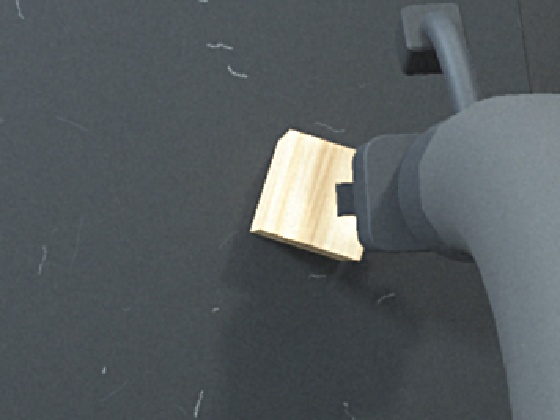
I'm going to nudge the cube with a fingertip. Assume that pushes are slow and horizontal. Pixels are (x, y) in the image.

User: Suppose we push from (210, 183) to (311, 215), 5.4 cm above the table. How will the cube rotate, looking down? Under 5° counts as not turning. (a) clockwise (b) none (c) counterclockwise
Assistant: c
